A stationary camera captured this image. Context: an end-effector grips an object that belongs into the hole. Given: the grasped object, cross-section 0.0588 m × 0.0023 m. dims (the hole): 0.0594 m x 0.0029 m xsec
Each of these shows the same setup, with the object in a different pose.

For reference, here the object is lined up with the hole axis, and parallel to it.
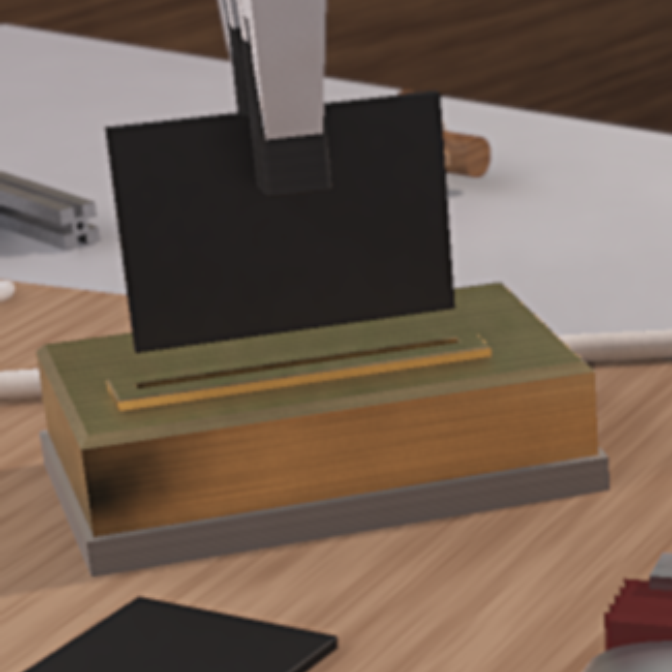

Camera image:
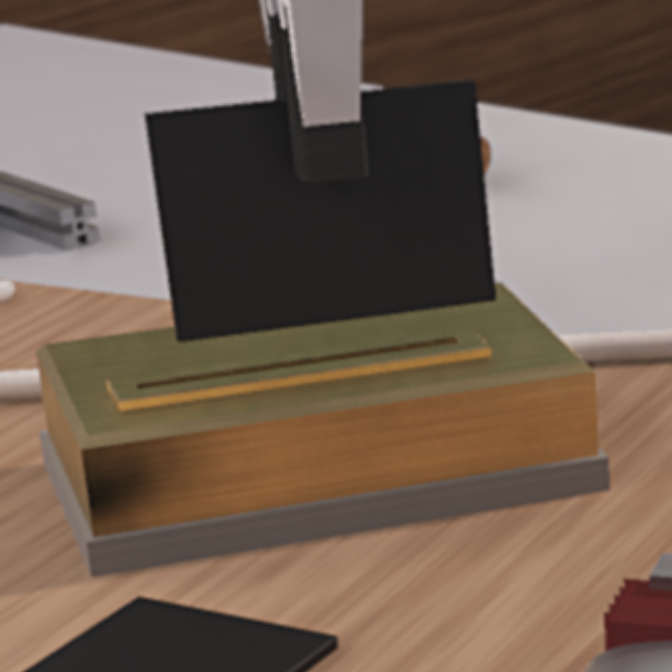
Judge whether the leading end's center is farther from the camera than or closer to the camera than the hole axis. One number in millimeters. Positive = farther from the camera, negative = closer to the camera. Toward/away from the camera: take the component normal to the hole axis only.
+1.3
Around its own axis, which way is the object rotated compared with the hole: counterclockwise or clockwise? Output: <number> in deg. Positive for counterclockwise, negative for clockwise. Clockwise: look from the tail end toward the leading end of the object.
-2
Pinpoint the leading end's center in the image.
x=339, y=320
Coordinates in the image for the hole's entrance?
x=301, y=362
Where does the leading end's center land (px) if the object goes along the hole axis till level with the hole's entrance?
x=342, y=356

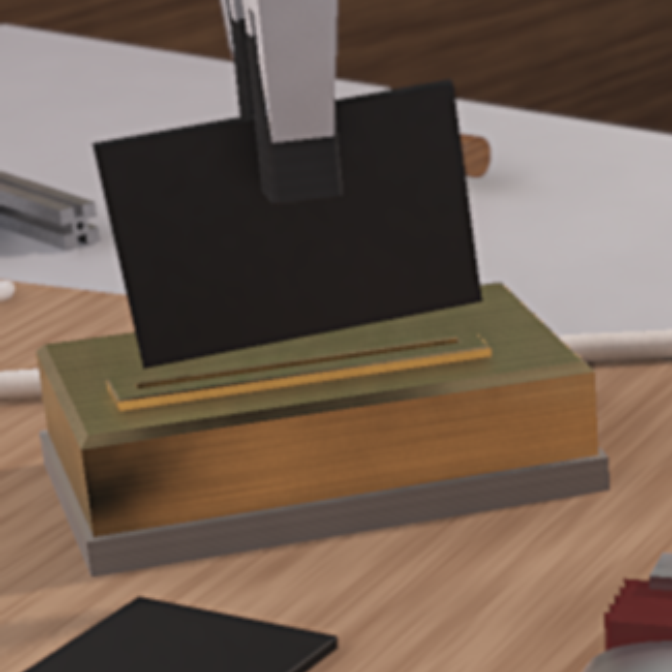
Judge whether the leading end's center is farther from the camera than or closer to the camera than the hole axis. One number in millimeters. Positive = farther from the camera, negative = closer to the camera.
-25.4
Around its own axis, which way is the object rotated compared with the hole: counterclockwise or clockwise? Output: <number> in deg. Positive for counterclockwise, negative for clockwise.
-5
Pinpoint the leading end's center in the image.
x=314, y=332
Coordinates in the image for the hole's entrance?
x=301, y=362
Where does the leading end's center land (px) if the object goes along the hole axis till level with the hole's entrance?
x=321, y=410

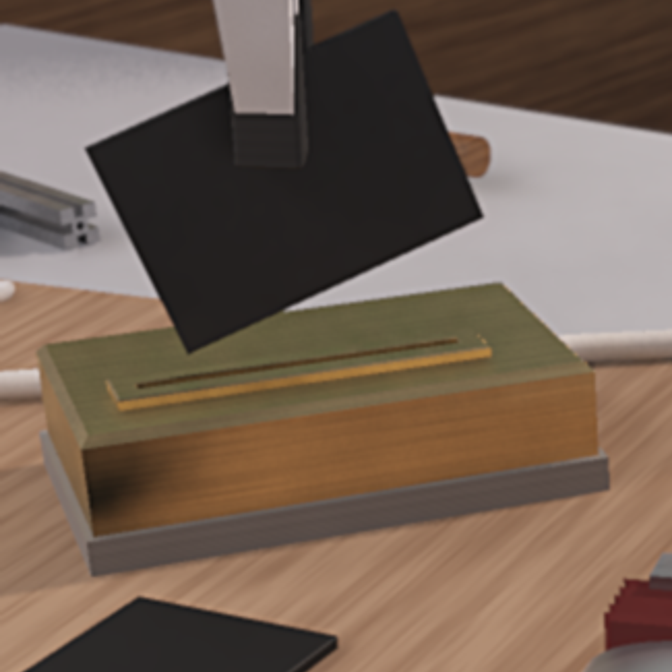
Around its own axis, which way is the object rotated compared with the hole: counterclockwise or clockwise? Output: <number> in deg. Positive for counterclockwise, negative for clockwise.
-3
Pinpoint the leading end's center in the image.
x=336, y=284
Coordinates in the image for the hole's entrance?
x=301, y=362
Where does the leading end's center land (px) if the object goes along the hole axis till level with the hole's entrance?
x=343, y=359

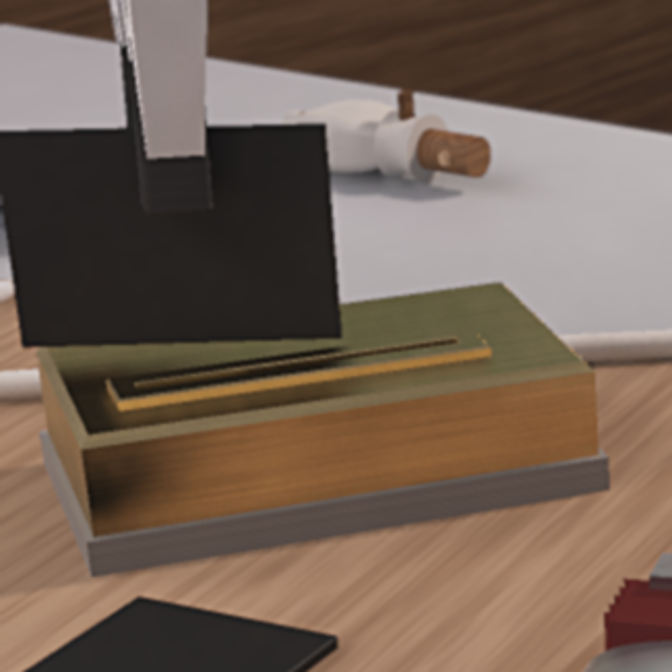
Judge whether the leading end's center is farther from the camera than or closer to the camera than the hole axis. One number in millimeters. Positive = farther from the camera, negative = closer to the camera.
+15.3
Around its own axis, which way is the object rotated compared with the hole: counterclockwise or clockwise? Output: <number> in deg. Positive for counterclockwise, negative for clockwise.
-17
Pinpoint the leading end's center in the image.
x=183, y=341
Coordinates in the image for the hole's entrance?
x=301, y=362
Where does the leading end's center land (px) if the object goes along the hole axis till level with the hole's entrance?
x=183, y=344

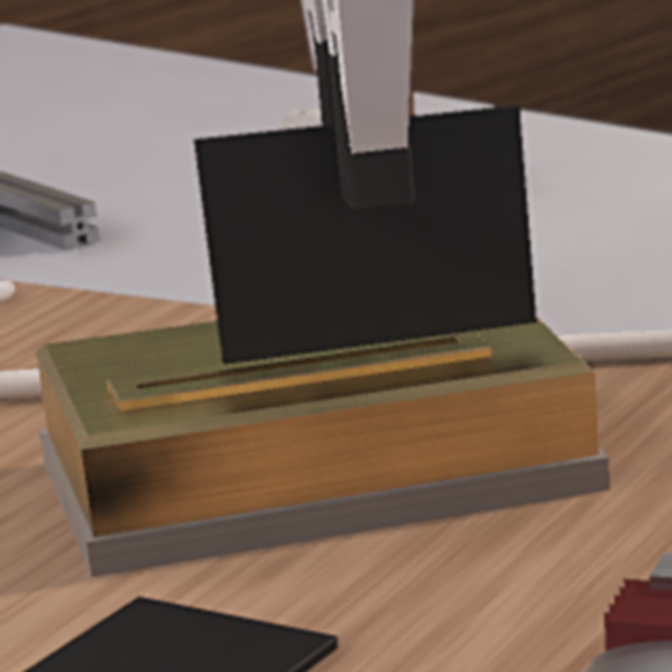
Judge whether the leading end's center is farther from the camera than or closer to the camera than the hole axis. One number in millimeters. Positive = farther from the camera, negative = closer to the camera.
+2.5
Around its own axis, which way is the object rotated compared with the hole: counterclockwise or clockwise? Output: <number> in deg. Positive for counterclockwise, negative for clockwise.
-1
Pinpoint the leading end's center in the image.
x=382, y=342
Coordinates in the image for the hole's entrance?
x=301, y=362
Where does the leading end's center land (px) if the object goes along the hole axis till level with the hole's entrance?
x=383, y=351

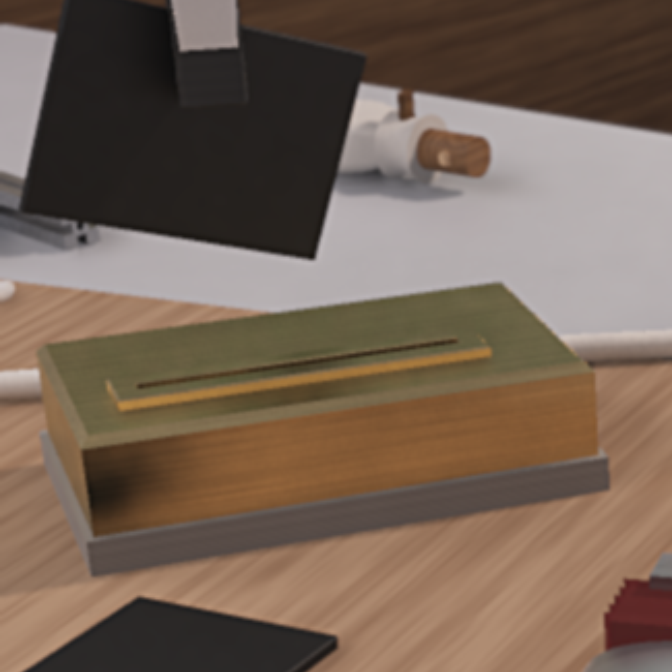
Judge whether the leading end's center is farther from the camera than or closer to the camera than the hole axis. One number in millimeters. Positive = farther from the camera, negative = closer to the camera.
+18.1
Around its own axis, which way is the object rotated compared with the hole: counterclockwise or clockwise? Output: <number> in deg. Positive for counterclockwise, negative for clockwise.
+14
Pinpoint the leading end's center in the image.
x=172, y=236
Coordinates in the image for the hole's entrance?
x=301, y=362
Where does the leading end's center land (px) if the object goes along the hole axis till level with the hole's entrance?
x=185, y=339

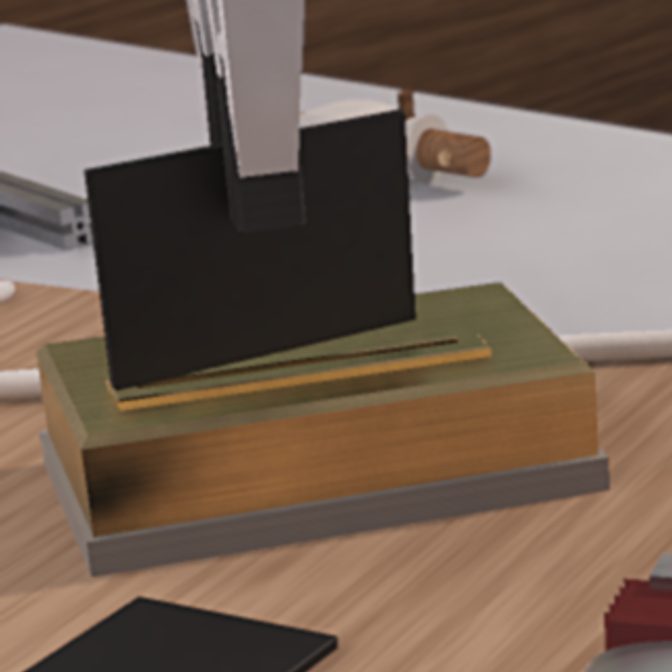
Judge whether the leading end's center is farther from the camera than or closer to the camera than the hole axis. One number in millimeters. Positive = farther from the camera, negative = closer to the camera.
-2.7
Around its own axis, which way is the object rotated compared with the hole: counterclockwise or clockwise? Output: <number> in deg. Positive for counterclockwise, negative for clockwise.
+12
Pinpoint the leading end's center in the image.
x=268, y=353
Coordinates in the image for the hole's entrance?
x=301, y=362
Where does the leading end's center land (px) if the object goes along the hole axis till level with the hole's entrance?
x=269, y=369
